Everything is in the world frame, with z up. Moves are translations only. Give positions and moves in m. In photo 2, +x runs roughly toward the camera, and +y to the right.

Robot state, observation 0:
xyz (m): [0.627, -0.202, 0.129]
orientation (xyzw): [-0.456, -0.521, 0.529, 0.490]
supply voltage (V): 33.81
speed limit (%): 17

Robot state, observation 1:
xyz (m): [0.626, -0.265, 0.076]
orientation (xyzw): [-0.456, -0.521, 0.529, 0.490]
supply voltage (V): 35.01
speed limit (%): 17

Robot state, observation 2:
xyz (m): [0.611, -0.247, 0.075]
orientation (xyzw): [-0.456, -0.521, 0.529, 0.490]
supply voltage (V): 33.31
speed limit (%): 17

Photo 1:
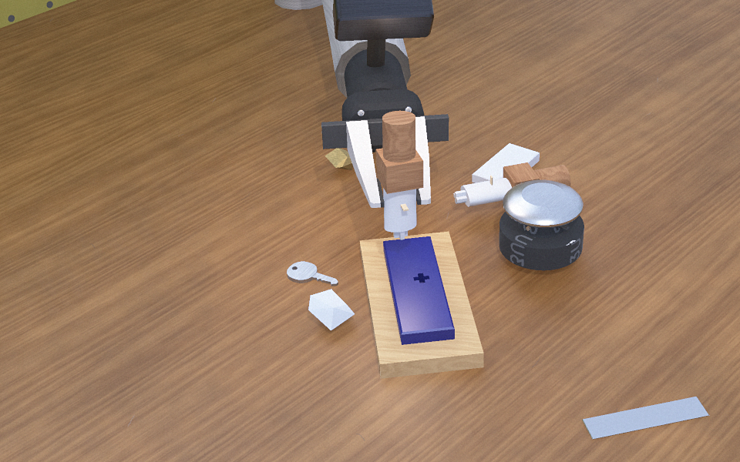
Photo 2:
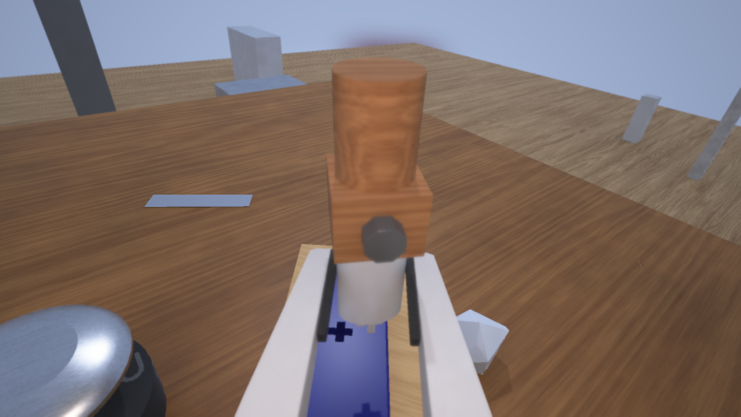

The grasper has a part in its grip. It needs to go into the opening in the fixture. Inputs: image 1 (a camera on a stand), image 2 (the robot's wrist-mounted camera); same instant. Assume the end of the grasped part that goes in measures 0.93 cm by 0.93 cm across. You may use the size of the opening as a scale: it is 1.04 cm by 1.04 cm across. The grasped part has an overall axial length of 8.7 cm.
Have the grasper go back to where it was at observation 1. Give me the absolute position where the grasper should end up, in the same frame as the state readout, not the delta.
[0.626, -0.265, 0.076]

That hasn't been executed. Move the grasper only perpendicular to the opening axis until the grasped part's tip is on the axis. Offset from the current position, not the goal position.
[-0.014, -0.013, 0.000]

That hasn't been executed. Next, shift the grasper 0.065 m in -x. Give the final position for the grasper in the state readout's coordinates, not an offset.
[0.546, -0.247, 0.075]
